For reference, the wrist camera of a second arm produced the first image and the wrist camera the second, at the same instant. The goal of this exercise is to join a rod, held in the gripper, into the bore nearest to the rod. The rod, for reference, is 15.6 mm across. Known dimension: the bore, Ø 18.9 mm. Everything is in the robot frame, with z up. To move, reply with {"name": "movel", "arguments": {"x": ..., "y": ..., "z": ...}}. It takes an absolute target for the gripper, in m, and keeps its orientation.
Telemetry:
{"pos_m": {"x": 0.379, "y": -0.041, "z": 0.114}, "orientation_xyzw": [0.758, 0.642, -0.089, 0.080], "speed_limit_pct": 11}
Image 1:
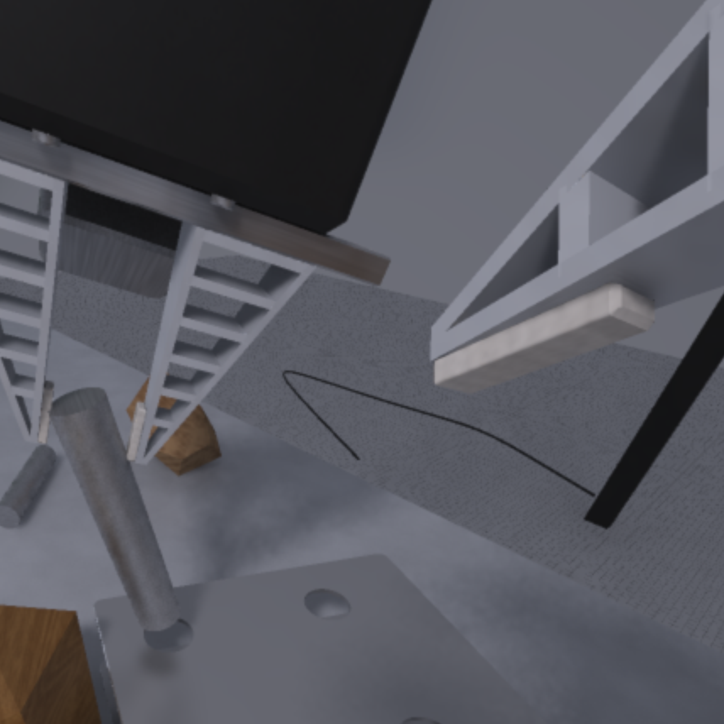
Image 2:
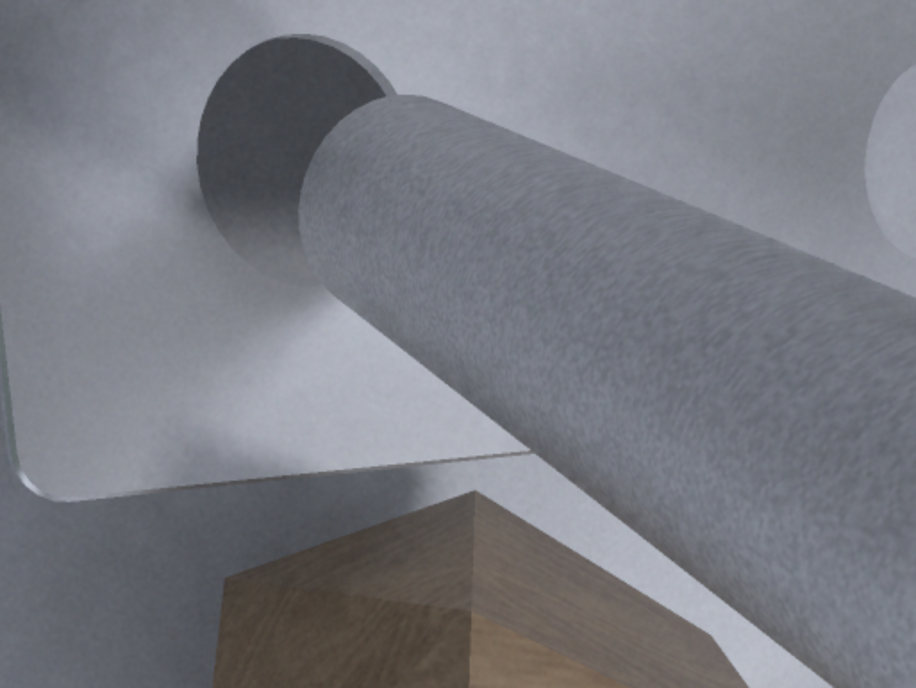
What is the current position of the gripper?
{"x": 0.379, "y": -0.041, "z": 0.114}
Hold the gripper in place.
{"name": "movel", "arguments": {"x": 0.379, "y": -0.041, "z": 0.114}}
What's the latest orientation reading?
[0.758, 0.642, -0.089, 0.080]
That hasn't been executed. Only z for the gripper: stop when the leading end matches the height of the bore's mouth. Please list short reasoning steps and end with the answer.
Now at {"x": 0.379, "y": -0.041, "z": 0.114}
Move by {"x": 0.000, "y": 0.000, "z": -0.012}
x: 0.379 + 0.000 = 0.379
y: -0.041 + 0.000 = -0.041
z: 0.114 - 0.012 = 0.102
Final answer: {"name": "movel", "arguments": {"x": 0.379, "y": -0.041, "z": 0.102}}
